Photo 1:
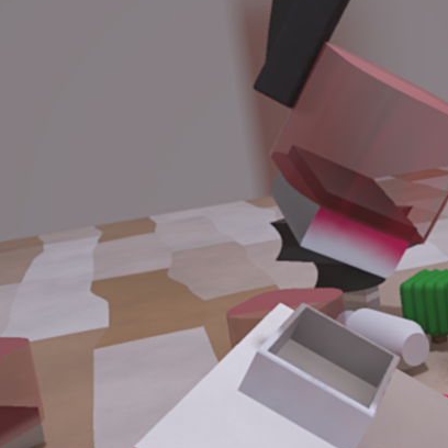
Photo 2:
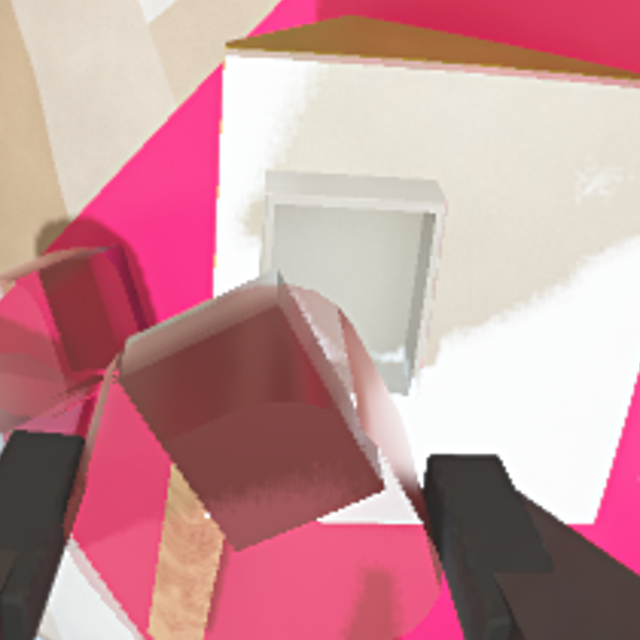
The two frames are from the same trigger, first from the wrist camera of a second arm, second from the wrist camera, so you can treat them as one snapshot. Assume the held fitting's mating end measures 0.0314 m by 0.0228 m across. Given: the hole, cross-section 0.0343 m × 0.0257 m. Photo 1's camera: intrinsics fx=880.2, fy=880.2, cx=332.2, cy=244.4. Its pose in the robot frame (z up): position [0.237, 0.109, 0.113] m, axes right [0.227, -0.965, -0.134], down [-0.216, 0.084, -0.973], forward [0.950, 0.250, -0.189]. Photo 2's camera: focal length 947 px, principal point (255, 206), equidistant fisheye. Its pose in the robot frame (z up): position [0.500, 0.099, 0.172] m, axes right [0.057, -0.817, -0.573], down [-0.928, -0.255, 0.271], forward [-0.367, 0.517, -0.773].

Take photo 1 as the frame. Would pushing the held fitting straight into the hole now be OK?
Not yet. Swing the held fitting's back end 2° to the near side, pivoting on its leading end. Roll it 31° clockwise, as seen from its back end. Move the held fitting 0.0147 m right. Then guide it straight in.

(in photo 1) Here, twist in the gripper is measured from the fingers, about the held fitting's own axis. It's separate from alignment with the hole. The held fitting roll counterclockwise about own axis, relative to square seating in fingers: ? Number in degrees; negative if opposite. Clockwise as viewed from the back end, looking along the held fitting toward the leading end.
31
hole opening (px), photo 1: (335, 353)
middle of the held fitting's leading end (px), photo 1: (326, 234)
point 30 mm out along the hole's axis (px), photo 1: (393, 246)
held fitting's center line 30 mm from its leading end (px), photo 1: (387, 118)
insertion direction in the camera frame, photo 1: [-0.44, 0.85, 0.30]
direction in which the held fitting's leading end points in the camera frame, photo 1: [-0.45, 0.85, 0.26]
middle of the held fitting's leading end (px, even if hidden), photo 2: (255, 388)
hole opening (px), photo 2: (346, 305)
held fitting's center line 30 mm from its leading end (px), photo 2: (256, 519)
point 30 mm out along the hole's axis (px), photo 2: (362, 406)
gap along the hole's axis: 0.0250 m
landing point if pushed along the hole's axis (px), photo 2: (256, 306)
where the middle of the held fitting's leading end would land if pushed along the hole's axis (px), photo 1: (280, 324)

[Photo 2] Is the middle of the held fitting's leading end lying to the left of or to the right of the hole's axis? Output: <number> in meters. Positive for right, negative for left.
-0.0146

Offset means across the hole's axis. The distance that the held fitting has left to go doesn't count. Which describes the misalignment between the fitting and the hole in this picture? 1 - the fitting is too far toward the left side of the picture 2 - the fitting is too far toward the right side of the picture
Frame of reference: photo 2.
1
